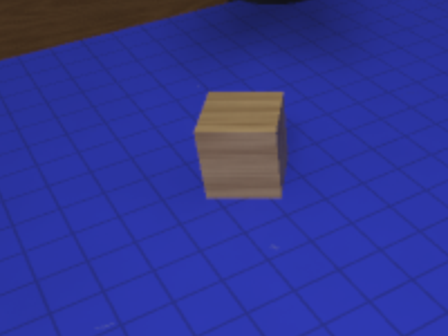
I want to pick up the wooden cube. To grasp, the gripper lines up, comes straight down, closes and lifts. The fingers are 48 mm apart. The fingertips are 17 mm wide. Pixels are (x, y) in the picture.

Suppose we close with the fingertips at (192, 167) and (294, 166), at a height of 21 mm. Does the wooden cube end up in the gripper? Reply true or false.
true
